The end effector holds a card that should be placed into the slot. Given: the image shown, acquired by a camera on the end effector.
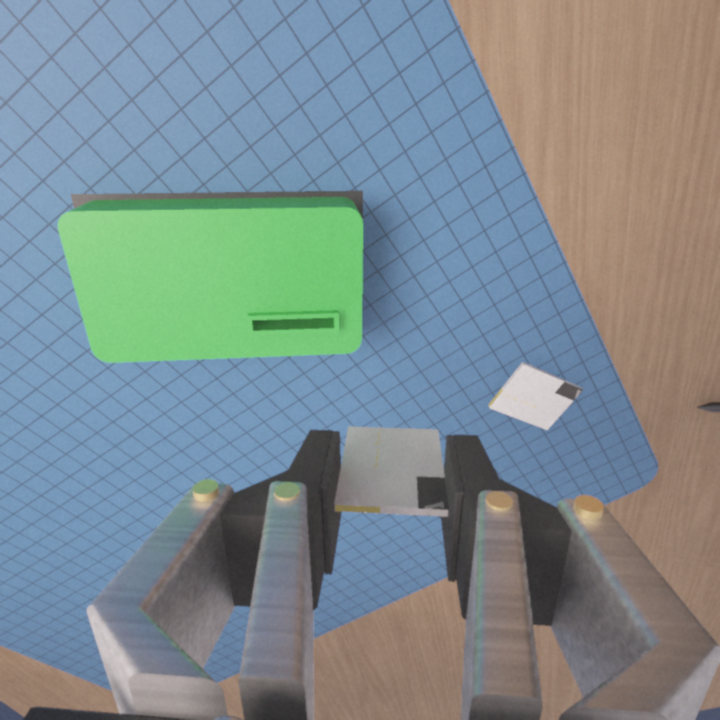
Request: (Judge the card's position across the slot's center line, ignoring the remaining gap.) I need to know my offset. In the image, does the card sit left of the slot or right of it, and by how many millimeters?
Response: Right of it, 24 mm

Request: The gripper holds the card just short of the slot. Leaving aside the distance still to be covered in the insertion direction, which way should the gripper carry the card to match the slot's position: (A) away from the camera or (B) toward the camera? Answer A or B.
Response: B

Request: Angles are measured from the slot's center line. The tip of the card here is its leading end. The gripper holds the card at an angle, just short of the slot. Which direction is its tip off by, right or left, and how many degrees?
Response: Right, 9 degrees

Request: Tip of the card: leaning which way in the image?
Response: Right

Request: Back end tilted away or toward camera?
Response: toward

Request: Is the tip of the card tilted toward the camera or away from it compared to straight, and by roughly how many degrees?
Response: Away from the camera, 5°
